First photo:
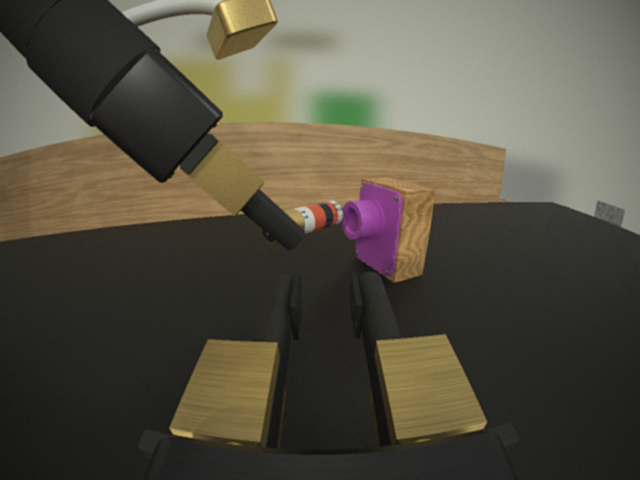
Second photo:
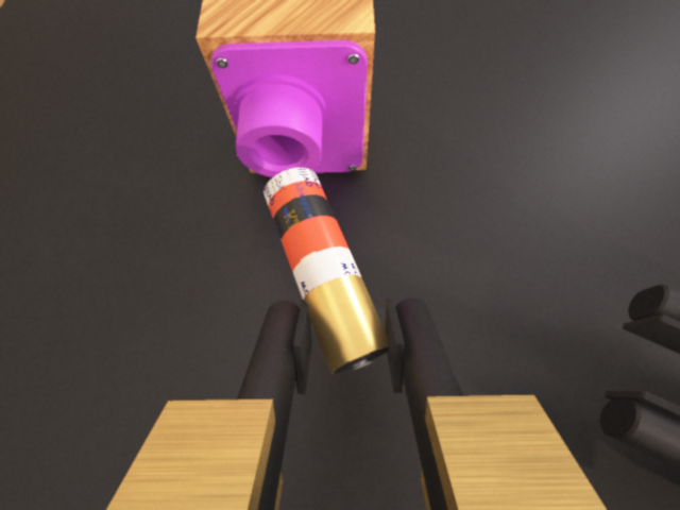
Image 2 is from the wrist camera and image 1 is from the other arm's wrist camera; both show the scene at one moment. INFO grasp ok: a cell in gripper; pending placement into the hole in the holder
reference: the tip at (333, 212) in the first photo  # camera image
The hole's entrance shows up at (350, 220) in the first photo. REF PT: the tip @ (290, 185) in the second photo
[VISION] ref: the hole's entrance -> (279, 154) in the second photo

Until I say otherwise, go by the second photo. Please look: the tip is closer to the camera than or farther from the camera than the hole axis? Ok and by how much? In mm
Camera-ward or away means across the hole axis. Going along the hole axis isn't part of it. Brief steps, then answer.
The second photo: tip at (290, 185), hole at (279, 154)
The first photo: tip at (333, 212), hole at (350, 220)
Let g be the gap along the axis, d the offset away from the second photo's camera, and s the offset to the right in the second photo
s ≈ 5.2 mm
In the second photo it looks 11.1 mm out along the axis: 0.8 g + 0.6 d - 0.01 s = 11.1
In the first photo it looks -8.7 mm across the axis (down is positive): 0.87 d + 0.49 s = -8.7
Solving: g = 23.6 mm, d = -12.9 mm
Answer: 12.9 mm closer

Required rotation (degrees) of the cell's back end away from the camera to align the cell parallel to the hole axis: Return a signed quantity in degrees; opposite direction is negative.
+4

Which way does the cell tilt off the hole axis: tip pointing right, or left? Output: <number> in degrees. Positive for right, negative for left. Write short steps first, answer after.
Tip at (290, 185)
50 mm back along its center line: (338, 303)
If it were straight, that would be at (285, 314)
The difference has a component of 52.3 px right
At about 3.01 px/mm, that's 52.3 / 3.01 = 17.4 mm
Its back end leans asin(17.4 / 50) = 20° that way, so its tip points left
Answer: -20

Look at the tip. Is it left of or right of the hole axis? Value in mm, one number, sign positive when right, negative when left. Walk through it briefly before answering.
Tip at (290, 185), hole at (279, 154)
Gap along the axis ≈ 23.6 mm
Pushed straight in, it lands at (292, 135)
Its miss has a component of 12.6 px right
Scale that way ≈ 2.42 px/mm
Offset = 12.6 / 2.42 = 5.2 mm
Answer: +5.2
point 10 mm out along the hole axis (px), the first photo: (341, 221)
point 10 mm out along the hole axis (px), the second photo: (278, 174)
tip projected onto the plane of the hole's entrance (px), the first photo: (356, 210)
